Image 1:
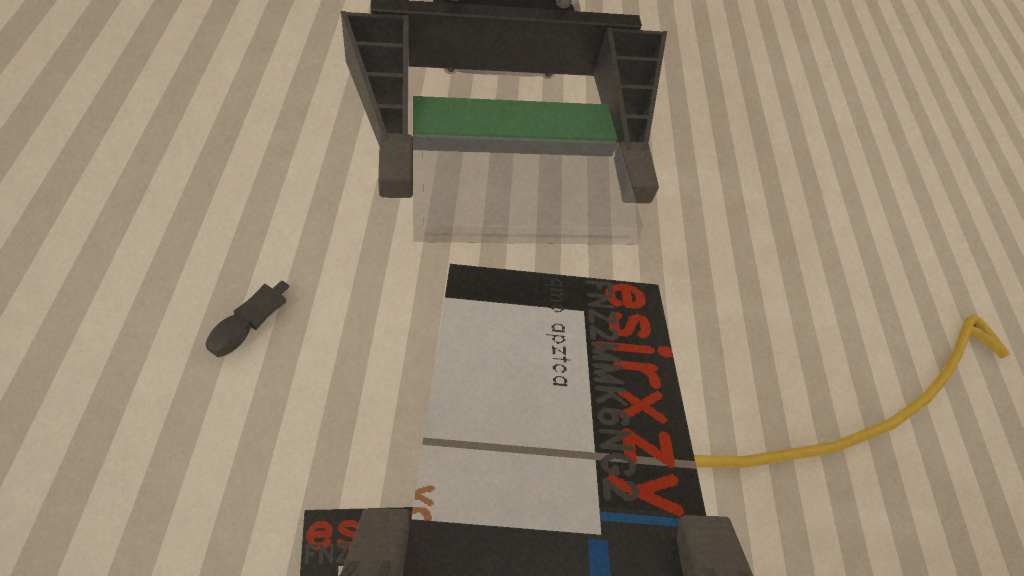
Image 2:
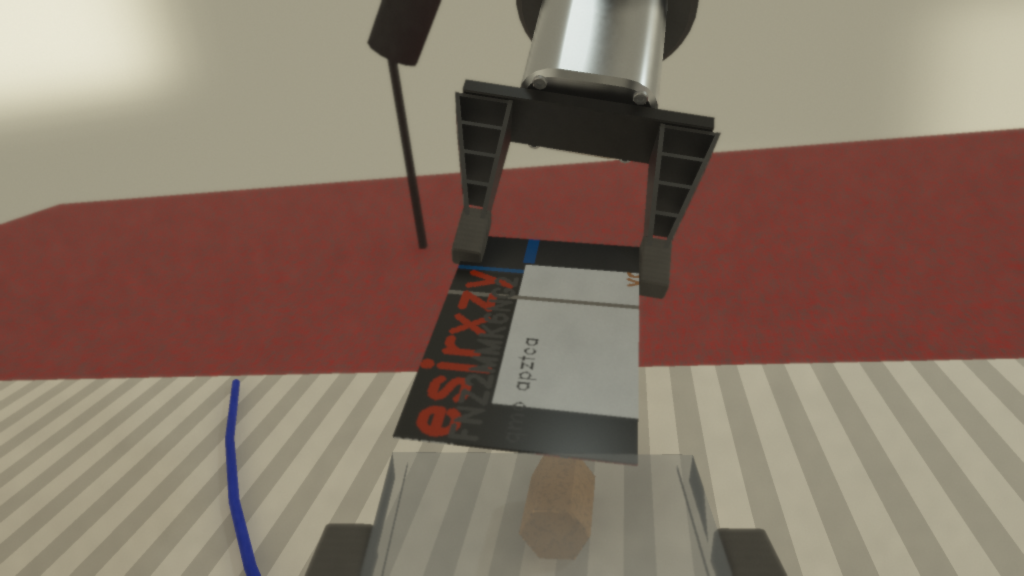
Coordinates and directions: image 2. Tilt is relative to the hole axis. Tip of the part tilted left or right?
Left

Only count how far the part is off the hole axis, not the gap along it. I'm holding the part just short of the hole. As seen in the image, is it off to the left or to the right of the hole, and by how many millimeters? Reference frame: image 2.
To the left, 6.2 mm

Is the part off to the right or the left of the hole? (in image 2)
It's off to the left.

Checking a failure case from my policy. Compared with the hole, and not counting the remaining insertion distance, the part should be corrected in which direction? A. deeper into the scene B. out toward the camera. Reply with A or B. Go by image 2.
B

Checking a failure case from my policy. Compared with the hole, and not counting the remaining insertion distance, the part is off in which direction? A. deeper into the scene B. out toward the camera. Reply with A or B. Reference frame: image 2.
A

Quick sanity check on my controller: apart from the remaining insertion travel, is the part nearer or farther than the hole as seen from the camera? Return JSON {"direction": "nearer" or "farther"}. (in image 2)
{"direction": "farther"}

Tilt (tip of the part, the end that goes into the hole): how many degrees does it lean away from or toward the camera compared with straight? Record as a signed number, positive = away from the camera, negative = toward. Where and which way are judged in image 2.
9°

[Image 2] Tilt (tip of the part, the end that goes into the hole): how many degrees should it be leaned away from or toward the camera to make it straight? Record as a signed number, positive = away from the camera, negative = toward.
-9°
